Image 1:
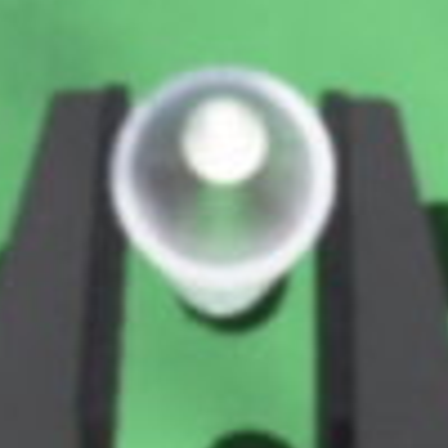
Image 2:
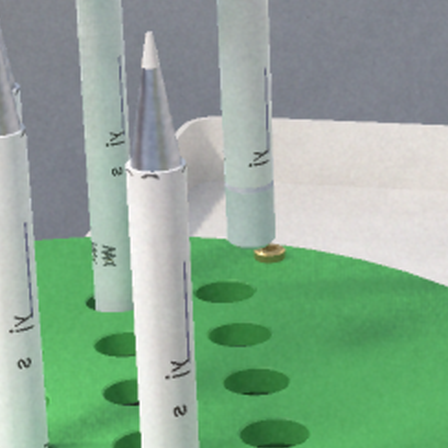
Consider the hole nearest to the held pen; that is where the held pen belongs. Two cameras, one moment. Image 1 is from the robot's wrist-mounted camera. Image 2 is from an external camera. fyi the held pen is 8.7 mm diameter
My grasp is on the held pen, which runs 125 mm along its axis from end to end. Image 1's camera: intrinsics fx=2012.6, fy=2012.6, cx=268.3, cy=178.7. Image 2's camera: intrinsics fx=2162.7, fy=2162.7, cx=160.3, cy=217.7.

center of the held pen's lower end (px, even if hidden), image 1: (220, 266)
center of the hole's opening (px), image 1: (229, 276)
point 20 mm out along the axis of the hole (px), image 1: (213, 269)
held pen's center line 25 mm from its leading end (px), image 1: (220, 255)
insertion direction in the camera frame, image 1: [0.06, 0.08, 0.99]
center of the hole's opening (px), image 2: (256, 380)
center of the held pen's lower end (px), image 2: (251, 241)
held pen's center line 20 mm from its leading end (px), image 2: (247, 139)
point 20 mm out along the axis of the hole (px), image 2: (252, 279)
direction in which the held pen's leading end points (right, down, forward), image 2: [0.05, 0.91, 0.42]
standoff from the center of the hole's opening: 27.9 mm
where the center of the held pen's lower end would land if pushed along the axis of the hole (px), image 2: (256, 383)
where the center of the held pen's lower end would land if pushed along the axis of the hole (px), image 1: (242, 276)
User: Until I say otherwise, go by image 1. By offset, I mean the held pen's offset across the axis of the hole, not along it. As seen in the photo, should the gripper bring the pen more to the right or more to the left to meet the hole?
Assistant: It should bring it more to the left.
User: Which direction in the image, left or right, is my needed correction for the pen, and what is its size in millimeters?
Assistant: Left, 1.3 mm
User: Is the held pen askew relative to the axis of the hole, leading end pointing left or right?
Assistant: left
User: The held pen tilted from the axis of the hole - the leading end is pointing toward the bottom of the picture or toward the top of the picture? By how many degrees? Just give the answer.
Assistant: 0°
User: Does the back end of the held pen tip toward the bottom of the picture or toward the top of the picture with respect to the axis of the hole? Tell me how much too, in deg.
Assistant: 0°
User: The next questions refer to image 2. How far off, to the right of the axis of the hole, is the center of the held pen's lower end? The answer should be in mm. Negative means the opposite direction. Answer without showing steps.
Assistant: 0.0
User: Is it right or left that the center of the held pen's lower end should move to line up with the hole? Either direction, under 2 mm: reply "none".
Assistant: none
